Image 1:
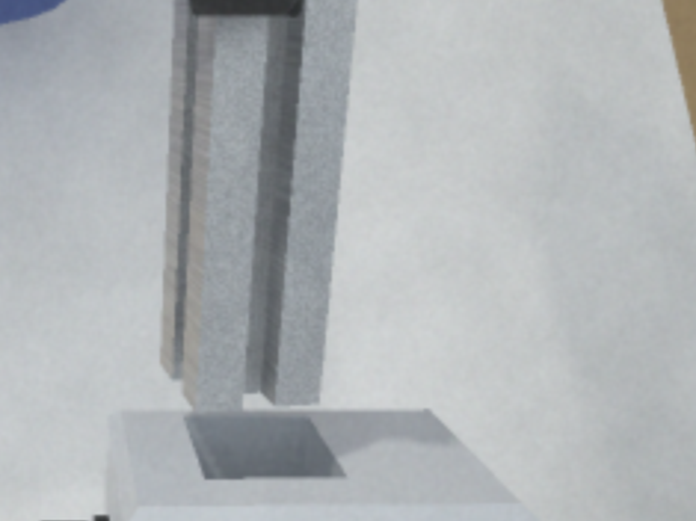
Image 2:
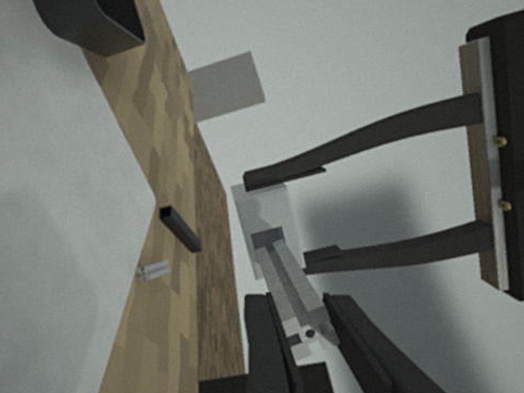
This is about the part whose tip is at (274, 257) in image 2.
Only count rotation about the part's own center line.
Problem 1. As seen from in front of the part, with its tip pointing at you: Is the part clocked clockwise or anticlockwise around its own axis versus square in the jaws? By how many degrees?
clockwise, 25 degrees
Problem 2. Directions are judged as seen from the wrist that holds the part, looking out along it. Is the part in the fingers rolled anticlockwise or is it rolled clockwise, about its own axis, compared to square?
anticlockwise
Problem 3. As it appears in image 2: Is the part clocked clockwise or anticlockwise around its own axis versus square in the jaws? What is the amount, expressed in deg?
anticlockwise, 25 degrees
